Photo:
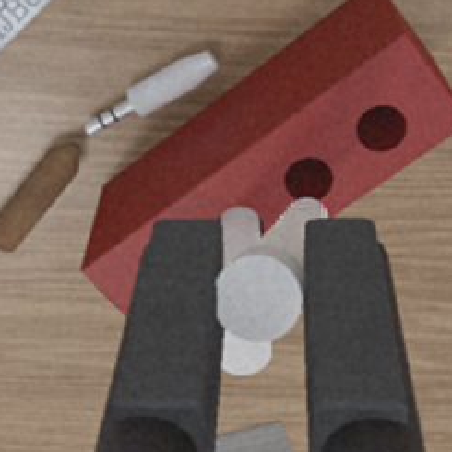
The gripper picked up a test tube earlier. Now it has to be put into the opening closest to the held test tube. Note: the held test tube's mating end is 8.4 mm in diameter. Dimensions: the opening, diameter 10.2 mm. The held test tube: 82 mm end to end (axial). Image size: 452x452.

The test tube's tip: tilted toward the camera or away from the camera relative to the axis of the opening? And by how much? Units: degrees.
away, 22°
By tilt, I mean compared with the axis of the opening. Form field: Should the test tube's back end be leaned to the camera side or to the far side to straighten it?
The back end should be leaned 22° to the far side.
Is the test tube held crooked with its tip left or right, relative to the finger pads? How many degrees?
right, 6°
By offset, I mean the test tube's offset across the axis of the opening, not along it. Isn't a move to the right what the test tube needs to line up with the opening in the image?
Yes
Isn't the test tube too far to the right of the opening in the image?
No
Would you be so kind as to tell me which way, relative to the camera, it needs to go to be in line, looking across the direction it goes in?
Toward the camera
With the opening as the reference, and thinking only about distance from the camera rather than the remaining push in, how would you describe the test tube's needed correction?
Closer to the camera
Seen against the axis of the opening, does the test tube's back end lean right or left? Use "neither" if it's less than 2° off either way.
left
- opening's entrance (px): x=308, y=180
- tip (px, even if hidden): x=307, y=219
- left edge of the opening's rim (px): x=284, y=184
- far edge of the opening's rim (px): x=312, y=202
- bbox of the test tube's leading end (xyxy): [287, 199, 326, 238]
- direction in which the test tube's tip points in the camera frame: [0.15, -0.12, 0.98]
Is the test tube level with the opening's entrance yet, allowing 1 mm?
no
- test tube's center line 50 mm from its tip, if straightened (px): x=330, y=371
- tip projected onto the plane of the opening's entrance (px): x=302, y=185
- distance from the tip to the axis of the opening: 1.9 mm
